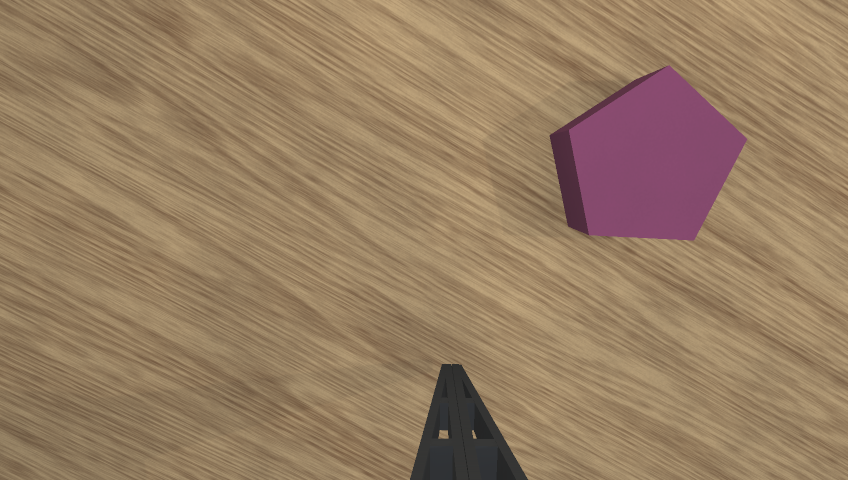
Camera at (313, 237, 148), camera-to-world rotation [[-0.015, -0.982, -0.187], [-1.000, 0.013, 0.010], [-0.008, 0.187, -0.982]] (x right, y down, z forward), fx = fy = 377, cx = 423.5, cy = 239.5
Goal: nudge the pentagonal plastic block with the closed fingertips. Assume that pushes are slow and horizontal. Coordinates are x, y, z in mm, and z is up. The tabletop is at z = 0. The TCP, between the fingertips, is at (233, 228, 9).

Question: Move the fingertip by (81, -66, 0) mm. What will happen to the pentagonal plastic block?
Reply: It slides along with almost no turn.
